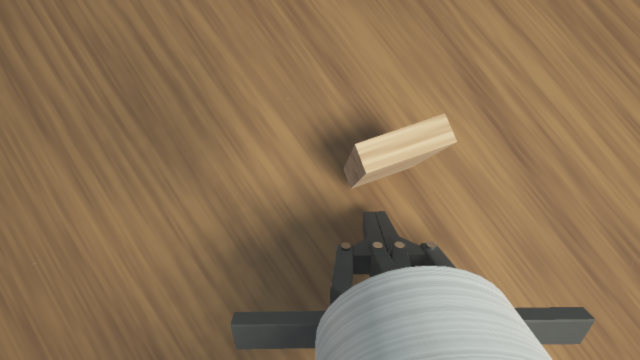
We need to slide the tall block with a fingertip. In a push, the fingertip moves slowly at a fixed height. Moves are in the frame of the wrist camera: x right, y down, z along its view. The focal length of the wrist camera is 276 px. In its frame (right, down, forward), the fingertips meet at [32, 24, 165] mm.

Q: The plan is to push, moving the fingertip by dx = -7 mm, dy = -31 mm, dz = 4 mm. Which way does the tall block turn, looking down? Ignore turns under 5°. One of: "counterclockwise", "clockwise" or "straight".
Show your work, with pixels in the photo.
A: The push goes from [373, 219] to [361, 167].
In the photo, it goes mostly up.
The center of mass is at [389, 158]. Projected to the push's height, it's at [382, 163].
The push's line passes left of the center of mass.
Pushing up, left of the center of mass, turns it clockwise.
Answer: clockwise

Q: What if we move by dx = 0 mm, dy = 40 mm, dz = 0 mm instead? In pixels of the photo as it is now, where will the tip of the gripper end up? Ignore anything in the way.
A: [373, 286]

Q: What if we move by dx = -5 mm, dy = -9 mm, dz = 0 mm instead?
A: [364, 204]

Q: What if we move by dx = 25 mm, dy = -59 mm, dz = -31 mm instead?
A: [437, 106]
